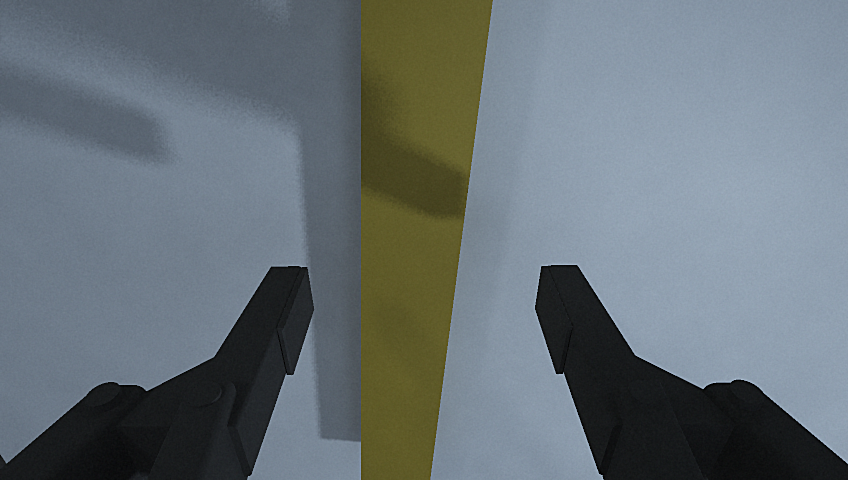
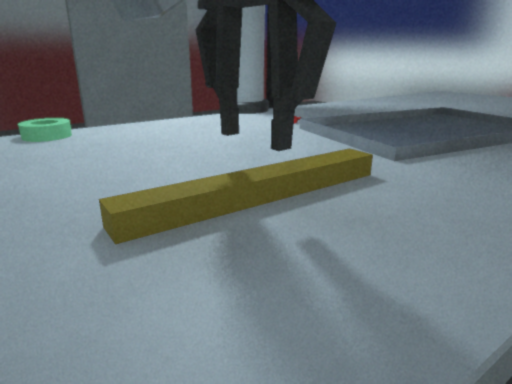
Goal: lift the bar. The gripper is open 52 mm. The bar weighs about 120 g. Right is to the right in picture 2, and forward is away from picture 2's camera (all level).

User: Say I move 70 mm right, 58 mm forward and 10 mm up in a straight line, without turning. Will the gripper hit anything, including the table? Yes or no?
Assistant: No
